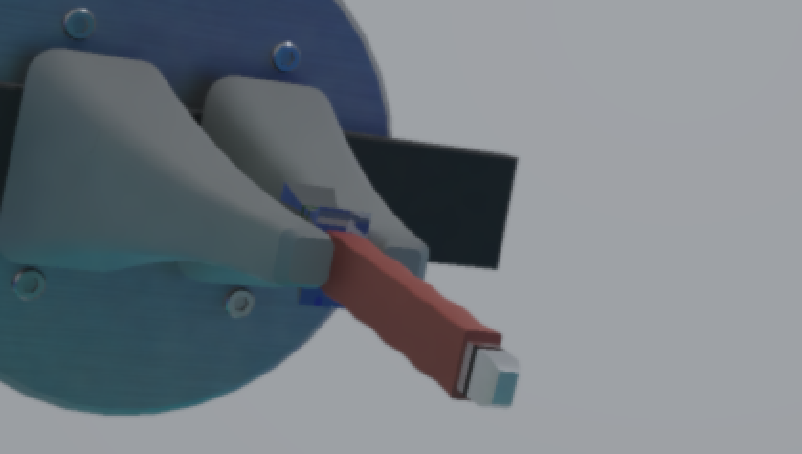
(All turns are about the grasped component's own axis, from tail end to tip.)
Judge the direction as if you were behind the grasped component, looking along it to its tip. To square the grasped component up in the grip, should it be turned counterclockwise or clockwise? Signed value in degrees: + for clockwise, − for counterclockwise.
1
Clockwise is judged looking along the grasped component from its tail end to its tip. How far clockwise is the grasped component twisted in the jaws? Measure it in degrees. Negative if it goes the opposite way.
-1
